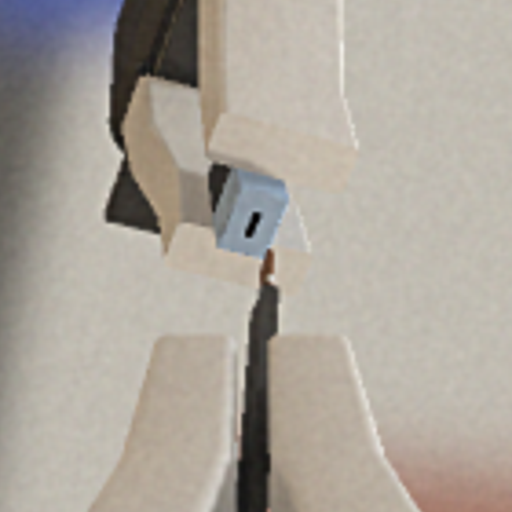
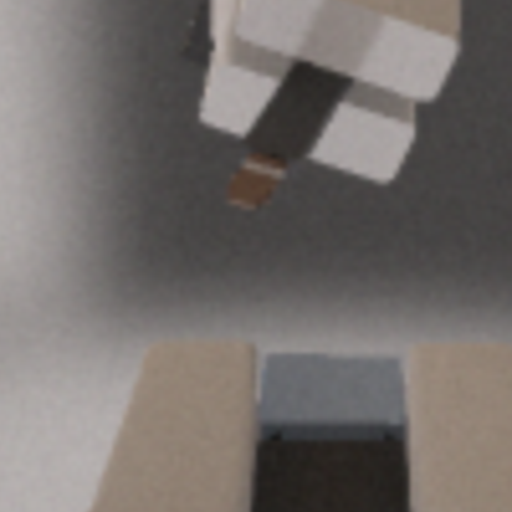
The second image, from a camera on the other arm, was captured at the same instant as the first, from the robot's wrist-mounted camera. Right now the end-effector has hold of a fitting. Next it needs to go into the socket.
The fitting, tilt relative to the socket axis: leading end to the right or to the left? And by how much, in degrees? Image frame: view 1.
12° right
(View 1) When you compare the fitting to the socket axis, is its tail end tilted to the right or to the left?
left
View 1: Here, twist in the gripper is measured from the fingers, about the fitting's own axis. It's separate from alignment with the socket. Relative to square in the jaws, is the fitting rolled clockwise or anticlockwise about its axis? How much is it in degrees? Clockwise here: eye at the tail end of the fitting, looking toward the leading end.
Unclear from this view: probably between 26° clockwise and 2° anticlockwise. I'd look again from closer, or from another side.
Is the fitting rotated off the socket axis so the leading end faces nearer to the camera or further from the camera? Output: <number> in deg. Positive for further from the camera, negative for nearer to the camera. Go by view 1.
-14
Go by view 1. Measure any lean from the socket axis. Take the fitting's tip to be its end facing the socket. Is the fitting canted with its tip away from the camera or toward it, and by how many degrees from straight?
Tip toward the camera, 14°
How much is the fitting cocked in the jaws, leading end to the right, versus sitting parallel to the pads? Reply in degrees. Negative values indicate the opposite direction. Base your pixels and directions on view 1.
+4
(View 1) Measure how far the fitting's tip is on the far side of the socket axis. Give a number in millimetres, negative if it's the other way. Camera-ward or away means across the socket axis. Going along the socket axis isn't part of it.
-9.9
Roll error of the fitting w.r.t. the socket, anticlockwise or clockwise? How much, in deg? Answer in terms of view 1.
Unclear from this view: probably between 2° clockwise and 27° anticlockwise. A closer look or another angle would help.
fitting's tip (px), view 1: (267, 254)
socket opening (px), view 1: (252, 224)
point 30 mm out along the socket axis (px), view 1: (277, 354)
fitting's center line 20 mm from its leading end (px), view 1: (258, 389)
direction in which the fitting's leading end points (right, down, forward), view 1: [0.07, -0.62, 0.78]
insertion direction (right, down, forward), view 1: [-0.10, -0.38, 0.92]
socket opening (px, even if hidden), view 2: (332, 390)
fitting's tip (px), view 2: (241, 203)
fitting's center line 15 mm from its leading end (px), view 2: (293, 120)
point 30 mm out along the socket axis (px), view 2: (334, 189)
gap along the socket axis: 22.1 mm
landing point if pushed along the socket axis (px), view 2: (225, 355)
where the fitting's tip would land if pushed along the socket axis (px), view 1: (250, 169)
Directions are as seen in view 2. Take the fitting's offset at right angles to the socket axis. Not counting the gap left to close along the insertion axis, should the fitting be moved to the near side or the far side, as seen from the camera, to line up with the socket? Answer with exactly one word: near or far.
far
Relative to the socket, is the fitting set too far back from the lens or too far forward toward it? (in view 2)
Too far forward toward the lens, 3.2 mm.
